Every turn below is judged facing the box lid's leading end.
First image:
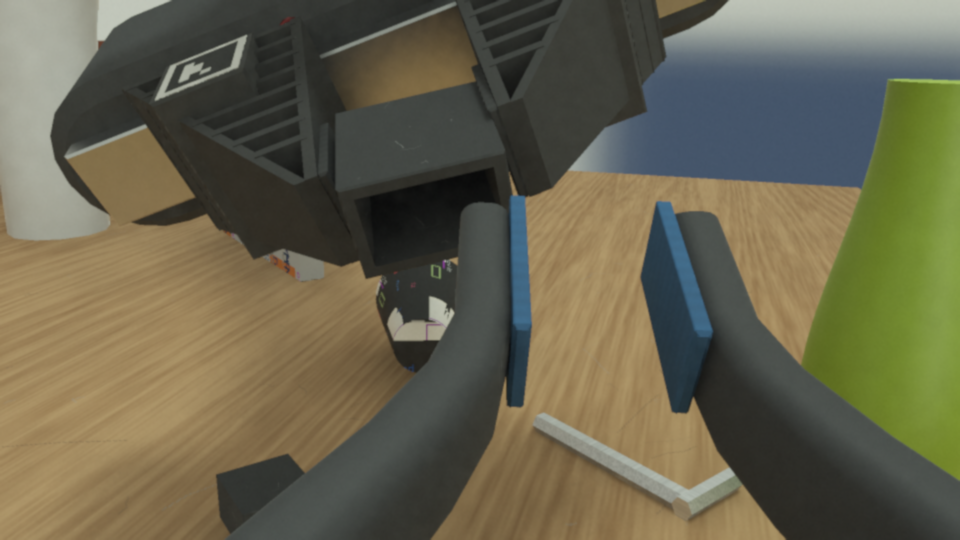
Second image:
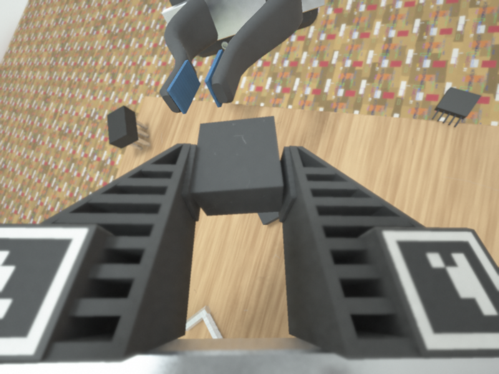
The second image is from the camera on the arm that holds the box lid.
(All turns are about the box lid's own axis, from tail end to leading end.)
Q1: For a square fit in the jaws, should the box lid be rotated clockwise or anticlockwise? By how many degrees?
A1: anticlockwise, 9°
